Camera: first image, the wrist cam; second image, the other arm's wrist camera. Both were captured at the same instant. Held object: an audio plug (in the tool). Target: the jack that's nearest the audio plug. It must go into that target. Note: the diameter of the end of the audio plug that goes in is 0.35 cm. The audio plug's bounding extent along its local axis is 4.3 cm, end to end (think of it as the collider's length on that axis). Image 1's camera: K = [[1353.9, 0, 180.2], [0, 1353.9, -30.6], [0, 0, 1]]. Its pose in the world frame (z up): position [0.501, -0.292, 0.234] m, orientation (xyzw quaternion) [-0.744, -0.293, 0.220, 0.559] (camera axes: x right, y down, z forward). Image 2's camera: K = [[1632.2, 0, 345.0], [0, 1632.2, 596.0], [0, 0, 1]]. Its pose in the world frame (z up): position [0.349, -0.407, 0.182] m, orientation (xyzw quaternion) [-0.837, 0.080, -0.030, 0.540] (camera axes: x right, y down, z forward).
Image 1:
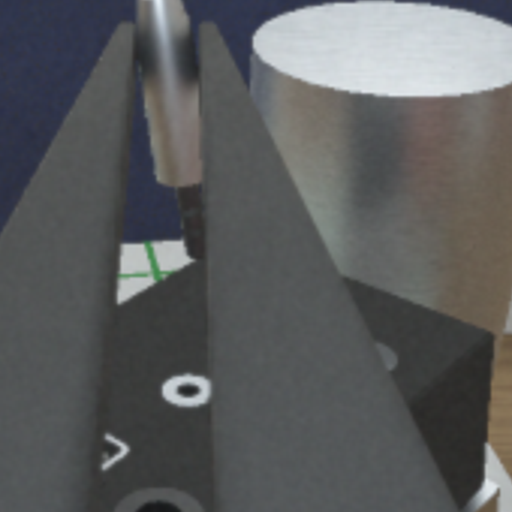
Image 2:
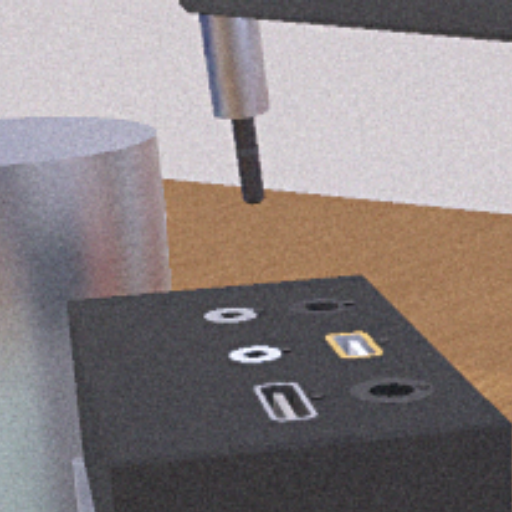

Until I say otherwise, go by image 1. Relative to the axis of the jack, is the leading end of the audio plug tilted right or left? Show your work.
Leading end at (197, 255)
30 mm back along its center line: (169, 75)
If it were straight, that would be at (198, 71)
The difference has a component of 28.2 px left
At about 6.79 px/mm, that's 28.2 / 6.79 = 4.2 mm
Its top leans asin(4.2 / 30) = 8° that way, so its leading end points right
Answer: Right
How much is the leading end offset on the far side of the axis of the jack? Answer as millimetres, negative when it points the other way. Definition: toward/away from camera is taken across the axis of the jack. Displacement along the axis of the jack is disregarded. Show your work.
Image 1: leading end at (197, 255), jack at (188, 390)
Image 2: leading end at (254, 201), jack at (255, 354)
Let g be the gap along the axis, d the offset away from image 1's camera, and s the offset to the right in image 1
s ≈ 1.4 mm
In image 1 it looks 19.8 mm out along the axis: 0.83 g + 0.55 d = 19.8
In image 2 it looks 1.2 mm across the axis (right is positive): -0.74 d + 0.67 s = 1.2
Solving: g = 24.1 mm, d = -0.4 mm
Answer: -0.4
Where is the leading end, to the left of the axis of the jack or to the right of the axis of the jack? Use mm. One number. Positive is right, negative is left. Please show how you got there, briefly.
Leading end at (197, 255), jack at (188, 390)
Gap along the axis ≈ 24.0 mm
Pushed straight in, it lands at (196, 392)
Its miss has a component of 8.6 px right
Scale that way ≈ 6.31 px/mm
Offset = 8.6 / 6.31 = 1.4 mm
Answer: +1.4
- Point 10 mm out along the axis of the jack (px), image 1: (188, 334)
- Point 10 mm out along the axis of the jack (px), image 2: (251, 292)
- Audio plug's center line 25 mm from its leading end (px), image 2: (231, 35)
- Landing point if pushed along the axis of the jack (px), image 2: (263, 352)
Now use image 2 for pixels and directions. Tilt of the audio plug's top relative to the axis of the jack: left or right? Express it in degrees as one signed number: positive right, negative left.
-4
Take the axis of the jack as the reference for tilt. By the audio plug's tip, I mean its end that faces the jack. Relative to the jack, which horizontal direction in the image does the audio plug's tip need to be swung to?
Left
